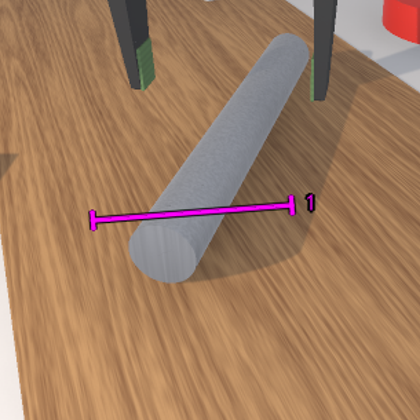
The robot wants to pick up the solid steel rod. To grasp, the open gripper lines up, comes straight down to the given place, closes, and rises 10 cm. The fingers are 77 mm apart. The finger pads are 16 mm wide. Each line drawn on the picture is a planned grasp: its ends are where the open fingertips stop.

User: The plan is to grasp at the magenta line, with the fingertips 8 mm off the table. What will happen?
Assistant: It swings in the fingers, since they grip too far from its center of mass.
